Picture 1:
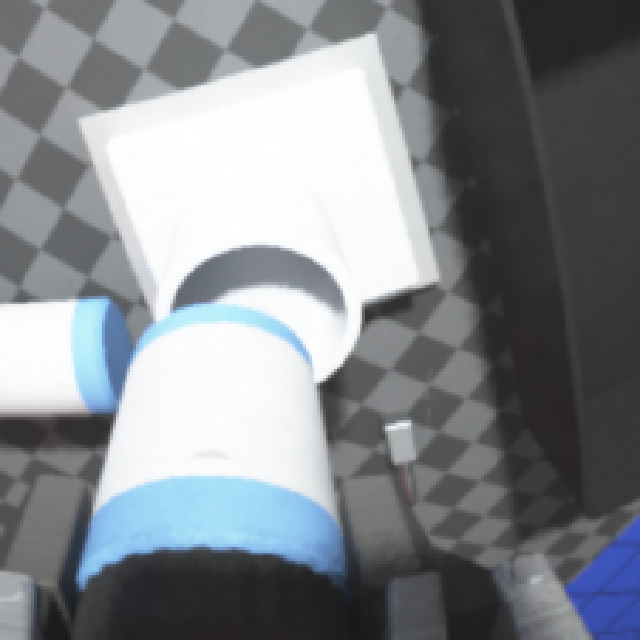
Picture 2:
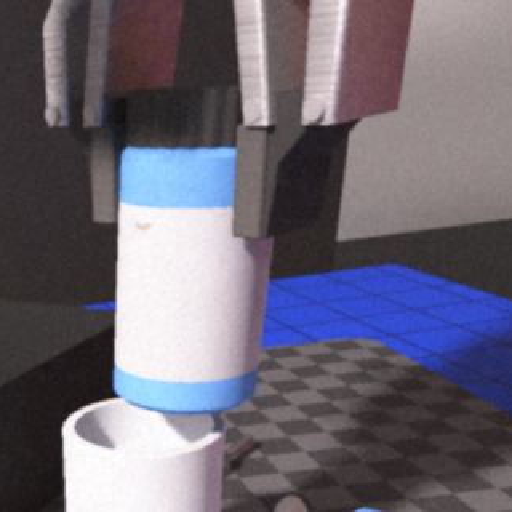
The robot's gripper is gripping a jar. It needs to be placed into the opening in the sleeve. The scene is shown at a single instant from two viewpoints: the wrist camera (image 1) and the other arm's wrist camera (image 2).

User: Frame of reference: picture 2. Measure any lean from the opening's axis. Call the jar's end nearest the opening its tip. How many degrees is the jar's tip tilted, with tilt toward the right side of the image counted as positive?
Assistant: -2°
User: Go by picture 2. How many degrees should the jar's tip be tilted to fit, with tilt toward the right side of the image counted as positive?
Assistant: 2°
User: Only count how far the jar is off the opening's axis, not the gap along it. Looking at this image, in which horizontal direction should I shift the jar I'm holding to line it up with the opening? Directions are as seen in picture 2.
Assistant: To the left.
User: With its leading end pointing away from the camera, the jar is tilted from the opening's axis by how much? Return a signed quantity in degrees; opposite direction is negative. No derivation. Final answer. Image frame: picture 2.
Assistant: -1
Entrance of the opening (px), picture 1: [258, 322]
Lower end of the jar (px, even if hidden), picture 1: [222, 371]
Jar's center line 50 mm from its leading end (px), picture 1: [216, 542]
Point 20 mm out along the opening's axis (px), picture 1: [262, 370]
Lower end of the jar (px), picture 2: [183, 393]
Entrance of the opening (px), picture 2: [143, 423]
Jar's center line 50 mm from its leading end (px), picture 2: [197, 206]
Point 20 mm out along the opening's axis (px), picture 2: [143, 357]
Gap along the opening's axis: 9.0 mm
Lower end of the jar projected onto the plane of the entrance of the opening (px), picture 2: [182, 423]
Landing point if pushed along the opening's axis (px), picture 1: [223, 349]
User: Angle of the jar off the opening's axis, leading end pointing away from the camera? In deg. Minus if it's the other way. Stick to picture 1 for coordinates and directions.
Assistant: -2
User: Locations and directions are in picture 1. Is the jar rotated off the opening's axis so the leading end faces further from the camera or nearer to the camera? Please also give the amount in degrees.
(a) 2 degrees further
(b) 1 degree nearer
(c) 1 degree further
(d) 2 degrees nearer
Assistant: d
